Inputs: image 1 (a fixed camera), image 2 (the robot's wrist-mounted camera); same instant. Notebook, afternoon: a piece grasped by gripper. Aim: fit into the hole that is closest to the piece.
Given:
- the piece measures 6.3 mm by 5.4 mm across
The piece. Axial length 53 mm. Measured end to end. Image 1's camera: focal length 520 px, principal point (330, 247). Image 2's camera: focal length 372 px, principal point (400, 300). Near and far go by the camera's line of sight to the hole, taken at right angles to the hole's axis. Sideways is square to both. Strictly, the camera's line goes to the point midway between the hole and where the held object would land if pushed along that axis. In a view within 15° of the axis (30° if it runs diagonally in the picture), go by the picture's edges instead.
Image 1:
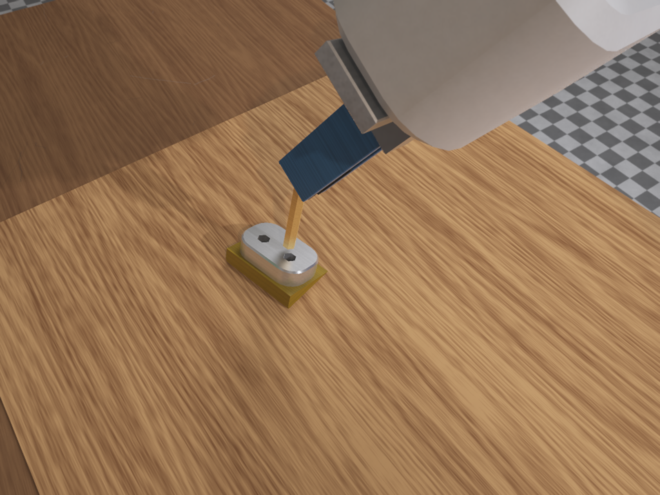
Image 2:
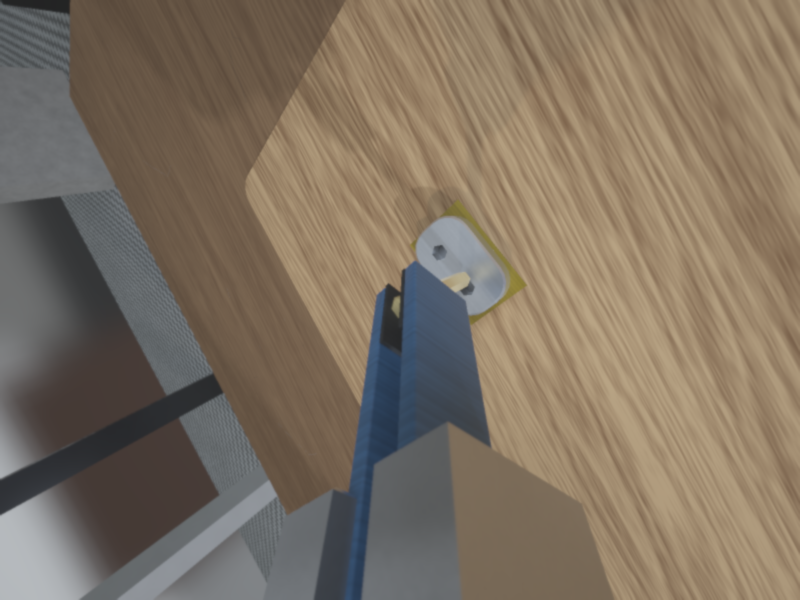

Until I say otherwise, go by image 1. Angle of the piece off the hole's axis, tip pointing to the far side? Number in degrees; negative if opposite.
0
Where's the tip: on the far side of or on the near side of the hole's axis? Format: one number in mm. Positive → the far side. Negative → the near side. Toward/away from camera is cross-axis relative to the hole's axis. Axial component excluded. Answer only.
+3.7
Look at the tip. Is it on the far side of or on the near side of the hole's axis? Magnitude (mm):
Far side, 3.7 mm
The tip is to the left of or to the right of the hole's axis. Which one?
Left
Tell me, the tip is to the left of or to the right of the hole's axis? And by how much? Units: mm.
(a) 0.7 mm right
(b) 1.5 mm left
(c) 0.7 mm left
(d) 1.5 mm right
b
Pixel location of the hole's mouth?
(289, 257)
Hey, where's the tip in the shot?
(288, 246)
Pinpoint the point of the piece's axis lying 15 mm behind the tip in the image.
(293, 221)
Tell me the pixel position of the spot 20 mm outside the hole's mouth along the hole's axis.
(296, 224)
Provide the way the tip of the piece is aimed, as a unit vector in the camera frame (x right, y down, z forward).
[-0.20, 0.77, 0.61]
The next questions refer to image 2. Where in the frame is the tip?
(462, 279)
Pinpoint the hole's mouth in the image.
(466, 287)
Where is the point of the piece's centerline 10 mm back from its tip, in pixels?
(454, 283)
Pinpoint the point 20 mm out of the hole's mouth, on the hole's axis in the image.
(449, 297)
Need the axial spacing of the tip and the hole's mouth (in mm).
3.7 mm
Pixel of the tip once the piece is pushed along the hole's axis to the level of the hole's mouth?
(465, 277)
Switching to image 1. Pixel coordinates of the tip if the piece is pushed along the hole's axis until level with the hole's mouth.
(287, 251)
